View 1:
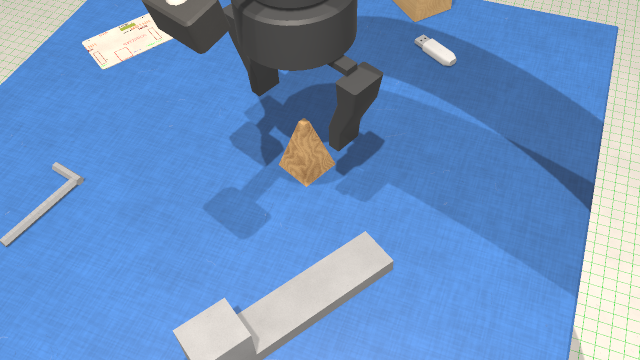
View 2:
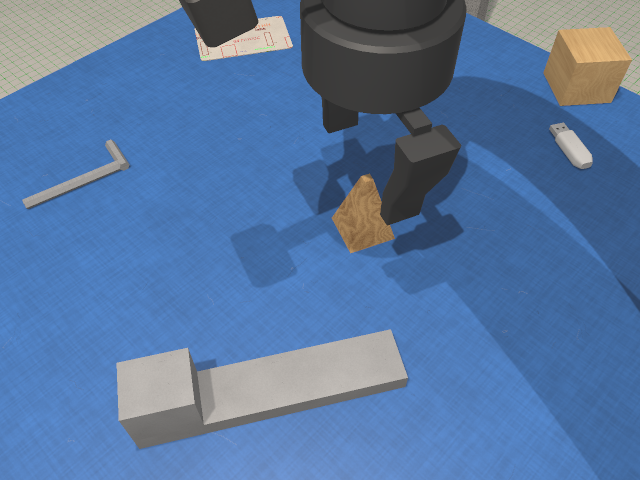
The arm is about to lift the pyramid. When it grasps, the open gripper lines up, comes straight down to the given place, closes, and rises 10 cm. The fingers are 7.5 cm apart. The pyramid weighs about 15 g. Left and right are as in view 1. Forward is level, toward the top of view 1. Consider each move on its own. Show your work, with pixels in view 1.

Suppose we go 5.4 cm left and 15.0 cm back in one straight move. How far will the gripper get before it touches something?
Path of the gripper's tip: [303, 112] to [211, 288]
Height above the table: 6.2 cm to 6.2 cm
Nothing is in the way.
Answer: All the way

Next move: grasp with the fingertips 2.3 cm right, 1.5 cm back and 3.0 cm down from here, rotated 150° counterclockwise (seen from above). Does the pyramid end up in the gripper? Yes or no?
Open fingertips: [320, 119] and [347, 187]
Their height above the table: 3.2 cm
Way in: clear.
The fingers overlap it by 1.1 cm from their tips.
They only catch its edge, so the first finger pushes it aside.
Answer: No

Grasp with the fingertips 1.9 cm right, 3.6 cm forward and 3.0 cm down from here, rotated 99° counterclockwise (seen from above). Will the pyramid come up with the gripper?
Open fingertips: [301, 133] and [352, 80]
Their height above the table: 3.3 cm
Way in: a finger hits the pyramid at [303, 118].
Answer: No

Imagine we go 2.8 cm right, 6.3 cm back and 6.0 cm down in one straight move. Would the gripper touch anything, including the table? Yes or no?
Path of the gripper's tip: [303, 112] to [341, 224]
Height above the table: 6.2 cm to 0.2 cm
After 4.3 cm, a finger hits the pyramid at [291, 137].
Answer: Yes

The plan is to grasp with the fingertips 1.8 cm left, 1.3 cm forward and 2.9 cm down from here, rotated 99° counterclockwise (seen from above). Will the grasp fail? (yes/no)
Open fingertips: [253, 155] and [309, 99]
Their height above the table: 3.4 cm
Way in: clear.
Between the pads: nothing. They close 0.2 cm to the side of it.
Answer: yes
